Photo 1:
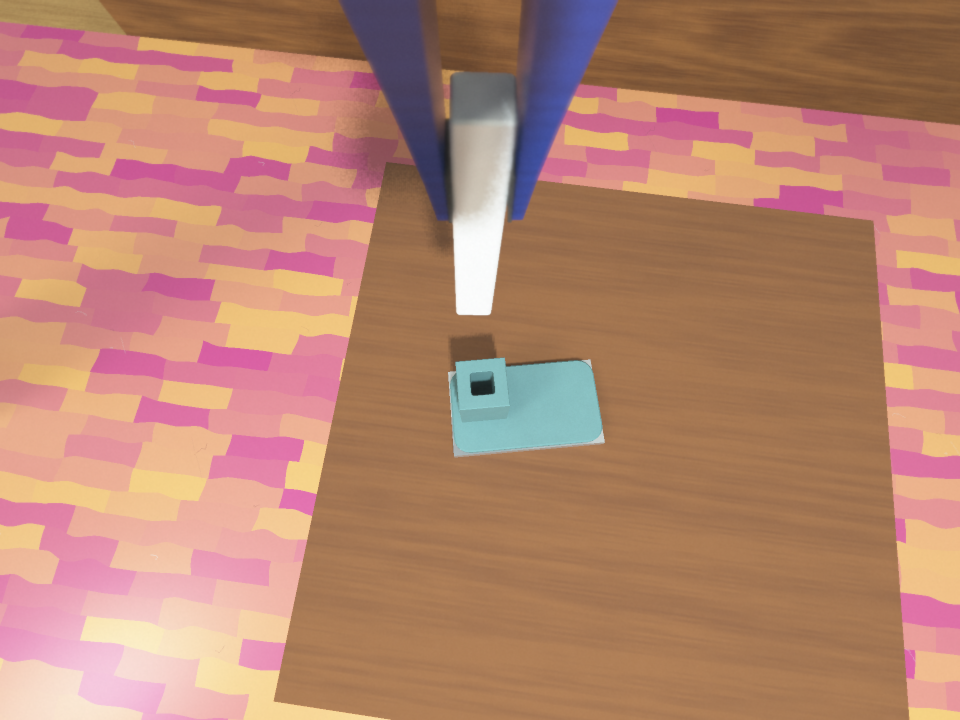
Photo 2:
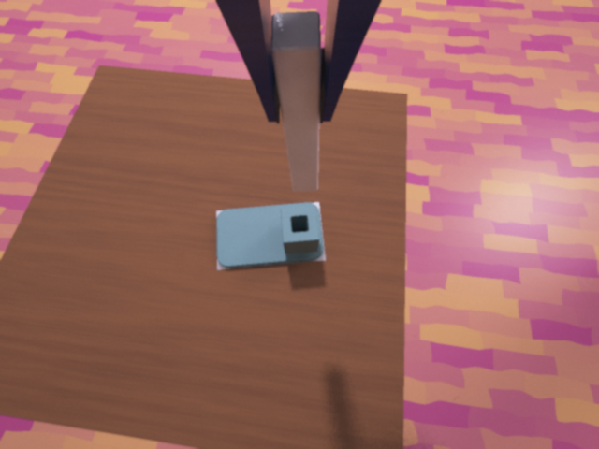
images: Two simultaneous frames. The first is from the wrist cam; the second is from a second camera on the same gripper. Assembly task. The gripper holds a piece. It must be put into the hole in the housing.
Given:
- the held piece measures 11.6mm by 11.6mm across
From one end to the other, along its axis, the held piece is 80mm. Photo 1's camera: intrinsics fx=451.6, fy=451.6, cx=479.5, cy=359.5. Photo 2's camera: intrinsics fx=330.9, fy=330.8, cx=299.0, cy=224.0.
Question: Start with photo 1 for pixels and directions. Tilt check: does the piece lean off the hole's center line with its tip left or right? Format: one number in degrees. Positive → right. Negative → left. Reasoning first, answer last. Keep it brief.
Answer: Tip at (473, 299)
50 mm back along its center line: (478, 206)
If it were straight, that would be at (469, 205)
The difference has a component of 8.5 px right
At about 4.31 px/mm, that's 8.5 / 4.31 = 2.0 mm
Its back end leans asin(2.0 / 50) = 2° that way, so its tip points left
Answer: -2
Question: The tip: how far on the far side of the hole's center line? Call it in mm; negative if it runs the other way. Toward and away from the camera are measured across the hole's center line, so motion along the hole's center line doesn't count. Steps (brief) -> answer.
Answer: Photo 1: tip at (473, 299), hole at (482, 383)
Photo 2: tip at (305, 180), hole at (299, 223)
Let g be the gap along the axis, d the offset away from photo 1's camera, and s the offset to the right in photo 1
s ≈ -2.8 mm
In photo 1 it looks 28.1 mm out along the axis: 0.26 g + 0.96 d + 0.02 s = 28.1
In photo 2 it looks 20.1 mm out along the axis: 0.31 g - 0.95 d - 0.01 s = 20.1
Solving: g = 84.5 mm, d = 6.4 mm
Answer: +6.4
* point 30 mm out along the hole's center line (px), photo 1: (482, 365)
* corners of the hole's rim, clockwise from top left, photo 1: (469, 372), (493, 370), (495, 393), (471, 395)
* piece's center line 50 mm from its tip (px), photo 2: (300, 110)
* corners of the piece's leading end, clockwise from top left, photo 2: (293, 170), (316, 169), (316, 190), (293, 190)
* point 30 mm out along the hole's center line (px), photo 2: (299, 208)
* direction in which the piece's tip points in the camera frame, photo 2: [0.04, 0.31, 0.95]
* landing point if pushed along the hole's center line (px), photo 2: (303, 232)
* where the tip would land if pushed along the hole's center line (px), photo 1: (476, 371)
